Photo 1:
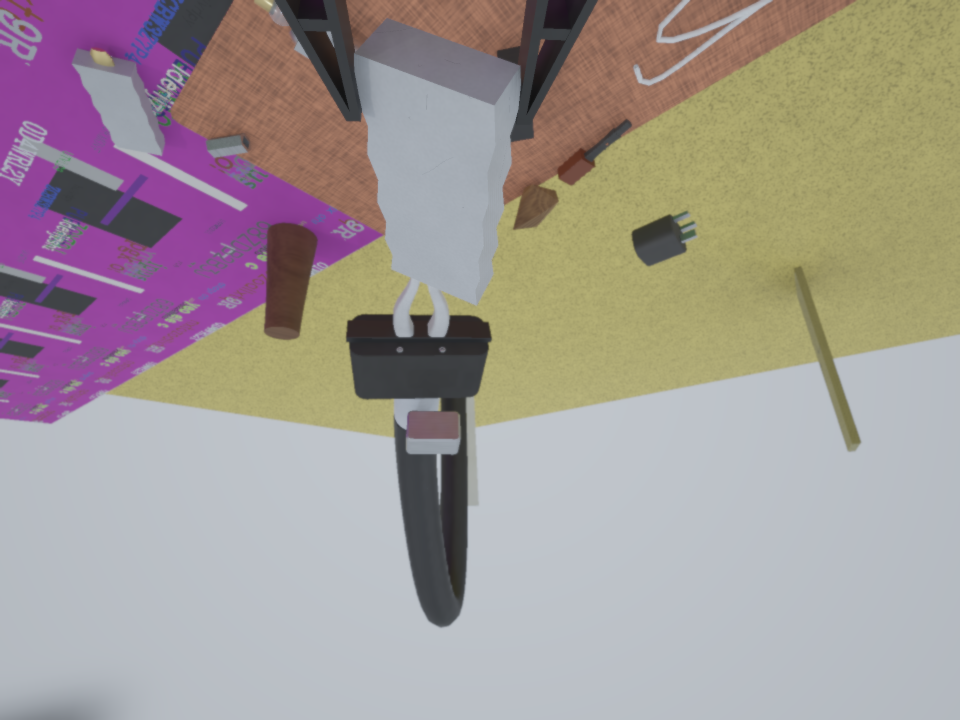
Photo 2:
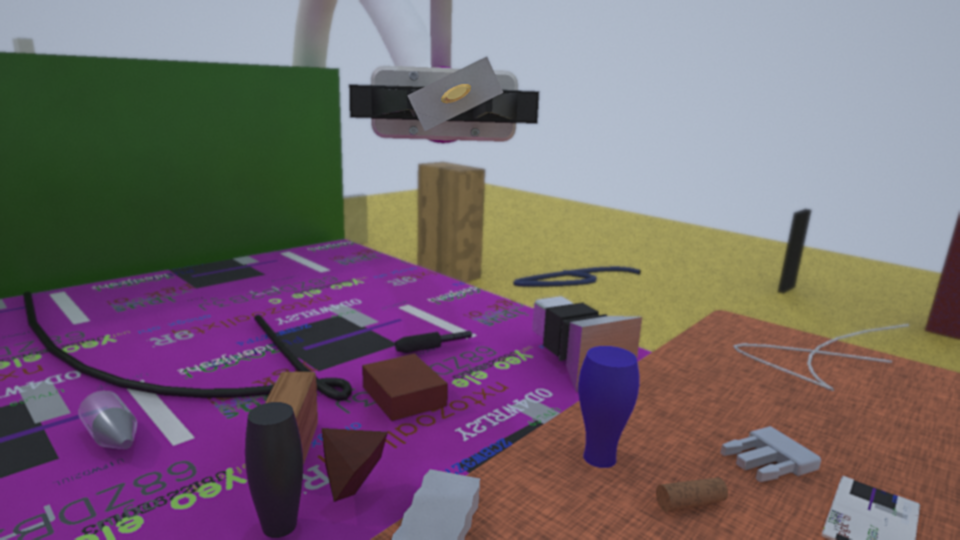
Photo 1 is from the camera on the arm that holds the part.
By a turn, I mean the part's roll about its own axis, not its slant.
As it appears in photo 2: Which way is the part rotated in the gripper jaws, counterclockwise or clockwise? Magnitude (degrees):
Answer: 27° counterclockwise

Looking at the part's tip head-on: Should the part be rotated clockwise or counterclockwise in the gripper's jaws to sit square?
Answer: clockwise
